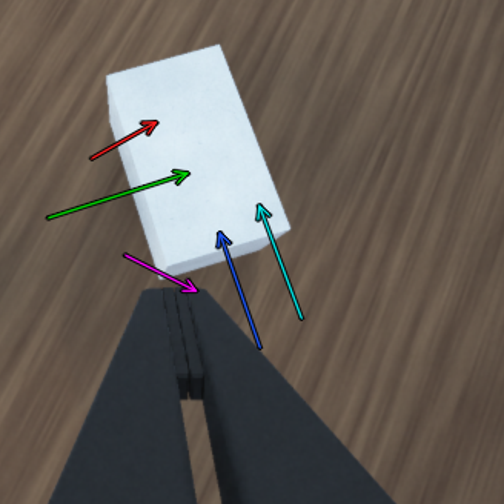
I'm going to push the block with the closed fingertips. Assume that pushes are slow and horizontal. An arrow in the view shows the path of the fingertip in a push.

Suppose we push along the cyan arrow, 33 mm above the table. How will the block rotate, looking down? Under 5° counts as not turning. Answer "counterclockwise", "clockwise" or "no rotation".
counterclockwise
